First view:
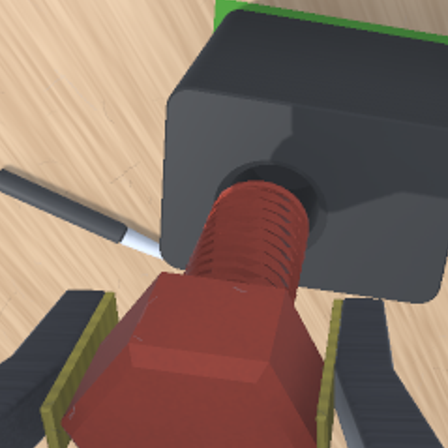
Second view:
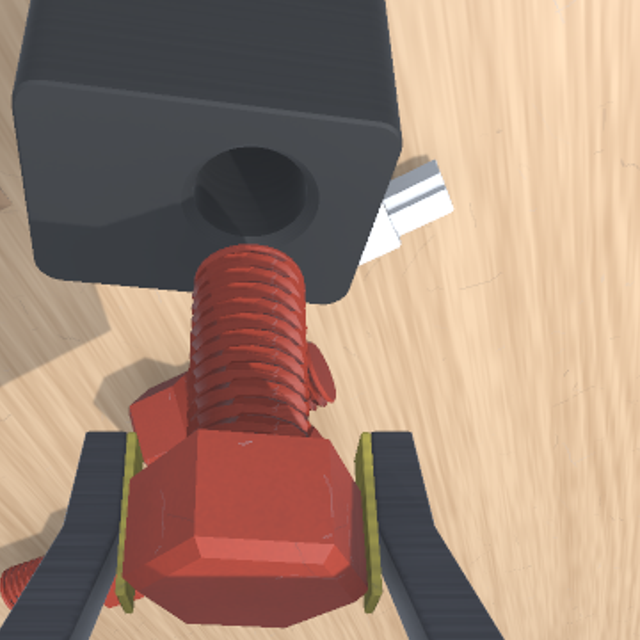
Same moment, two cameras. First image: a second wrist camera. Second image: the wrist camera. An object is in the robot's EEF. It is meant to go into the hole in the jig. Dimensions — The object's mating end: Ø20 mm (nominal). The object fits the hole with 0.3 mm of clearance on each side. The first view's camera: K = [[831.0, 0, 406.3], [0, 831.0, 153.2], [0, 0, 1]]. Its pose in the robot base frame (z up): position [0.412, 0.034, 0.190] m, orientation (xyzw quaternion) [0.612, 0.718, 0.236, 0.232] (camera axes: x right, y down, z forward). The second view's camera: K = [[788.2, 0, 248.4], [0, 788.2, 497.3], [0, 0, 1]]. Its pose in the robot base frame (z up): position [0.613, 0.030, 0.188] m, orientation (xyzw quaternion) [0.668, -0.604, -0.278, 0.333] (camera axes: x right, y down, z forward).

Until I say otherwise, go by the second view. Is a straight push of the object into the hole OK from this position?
Not yet. Move the object 5.4 mm toward the camera. Then guide it straight in.
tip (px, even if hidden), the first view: [260, 221]
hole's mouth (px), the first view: [270, 211]
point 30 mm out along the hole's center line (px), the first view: [245, 293]
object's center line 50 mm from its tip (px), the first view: [203, 405]
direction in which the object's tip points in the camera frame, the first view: [0.01, -0.45, 0.89]
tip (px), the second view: [248, 282]
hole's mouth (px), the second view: [250, 202]
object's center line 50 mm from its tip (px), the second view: [248, 541]
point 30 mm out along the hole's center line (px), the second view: [250, 339]
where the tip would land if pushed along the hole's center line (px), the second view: [248, 225]
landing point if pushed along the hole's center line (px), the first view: [270, 189]
